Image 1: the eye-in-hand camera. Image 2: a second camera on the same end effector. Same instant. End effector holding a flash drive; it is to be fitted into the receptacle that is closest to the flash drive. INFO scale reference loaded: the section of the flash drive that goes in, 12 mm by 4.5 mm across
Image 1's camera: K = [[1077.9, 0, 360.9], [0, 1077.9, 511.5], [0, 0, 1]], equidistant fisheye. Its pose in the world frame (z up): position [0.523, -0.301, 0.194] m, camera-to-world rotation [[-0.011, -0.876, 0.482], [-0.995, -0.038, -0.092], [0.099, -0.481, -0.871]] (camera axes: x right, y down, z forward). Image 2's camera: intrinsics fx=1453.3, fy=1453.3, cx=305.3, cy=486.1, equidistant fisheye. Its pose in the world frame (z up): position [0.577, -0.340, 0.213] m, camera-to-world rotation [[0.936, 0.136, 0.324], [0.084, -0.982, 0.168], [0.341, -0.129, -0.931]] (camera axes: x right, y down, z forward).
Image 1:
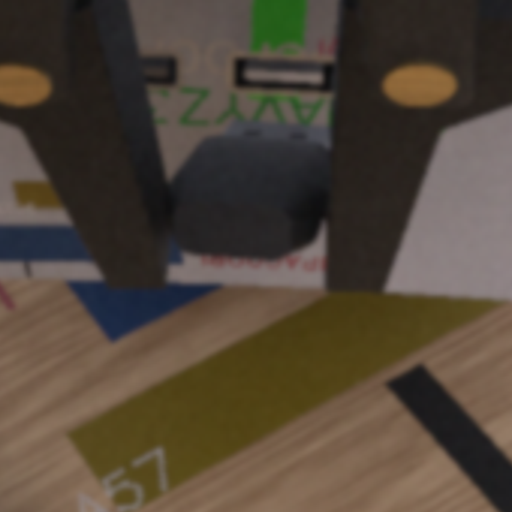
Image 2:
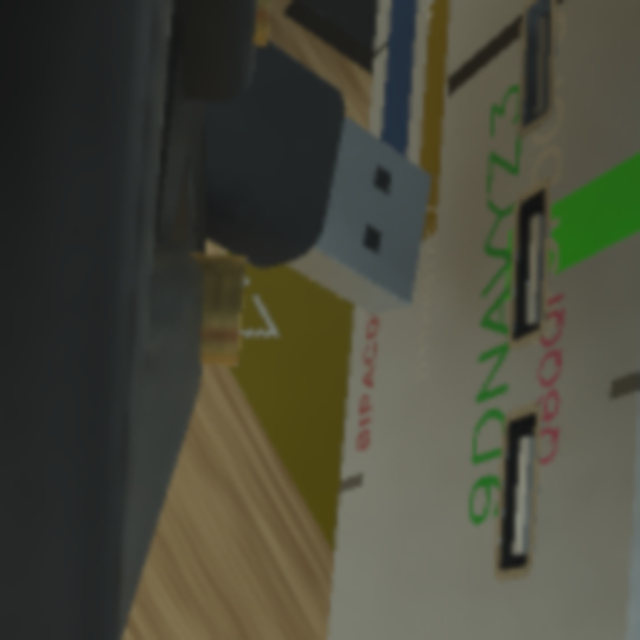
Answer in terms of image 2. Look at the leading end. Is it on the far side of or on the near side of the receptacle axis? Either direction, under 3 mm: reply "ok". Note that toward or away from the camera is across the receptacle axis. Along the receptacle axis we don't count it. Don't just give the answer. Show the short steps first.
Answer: Image 2: leading end at [402, 245], receptacle at [530, 264]
Image 1: leading end at [282, 140], receptacle at [284, 74]
Let g be the gap along the axis, d the offset away from image 2's camera, and s the offset downward in image 2
s ≈ 0.7 mm
In image 2 it looks 10.4 mm out along the axis: 0.9 g + 0.44 d = 10.4
In image 1 it looks 7.8 mm out along the axis: 0.62 g + 0.74 d + 0.28 s = 7.8
Solving: g = 11.1 mm, d = 1.0 mm
Answer: ok

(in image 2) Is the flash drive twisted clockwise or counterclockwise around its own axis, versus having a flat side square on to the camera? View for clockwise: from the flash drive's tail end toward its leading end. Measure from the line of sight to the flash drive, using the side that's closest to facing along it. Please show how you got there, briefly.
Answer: Across its leading end, its midline runs from [391, 311] to [413, 181]
Square to the camera, that would run from [362, 306] to [443, 183]
So it's rolled about 34° counterclockwise
Answer: Counterclockwise

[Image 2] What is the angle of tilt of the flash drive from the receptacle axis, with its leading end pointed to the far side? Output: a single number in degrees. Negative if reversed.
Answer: +21

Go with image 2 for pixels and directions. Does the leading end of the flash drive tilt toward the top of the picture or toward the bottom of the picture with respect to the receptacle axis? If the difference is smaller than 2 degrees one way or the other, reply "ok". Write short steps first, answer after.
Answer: Leading end at [402, 245]
20 mm back along its center line: [226, 131]
If it were straight, that would be at [165, 197]
The difference has a component of 73.9 px toward the top of the picture
At about 13.22 px/mm, that's 73.9 / 13.22 = 5.6 mm
Its tail end leans asin(5.6 / 20) = 16° that way, so its leading end points toward the bottom of the picture
Answer: Down
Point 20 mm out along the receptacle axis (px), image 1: [277, 184]
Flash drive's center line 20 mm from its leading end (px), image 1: [252, 193]
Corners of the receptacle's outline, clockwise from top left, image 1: [233, 56], [336, 61], [333, 93], [233, 88]
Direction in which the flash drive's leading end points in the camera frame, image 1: [0.09, -0.58, 0.81]
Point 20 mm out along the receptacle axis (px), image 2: [305, 216]
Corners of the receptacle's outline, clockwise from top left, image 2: [519, 203], [547, 185], [541, 329], [512, 342]
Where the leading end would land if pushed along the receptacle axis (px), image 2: [523, 271]
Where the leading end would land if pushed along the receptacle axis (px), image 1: [285, 82]

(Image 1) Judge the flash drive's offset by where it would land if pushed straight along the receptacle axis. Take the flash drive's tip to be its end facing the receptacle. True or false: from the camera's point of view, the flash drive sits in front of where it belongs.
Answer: False

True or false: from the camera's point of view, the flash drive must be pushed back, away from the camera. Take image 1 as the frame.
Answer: False
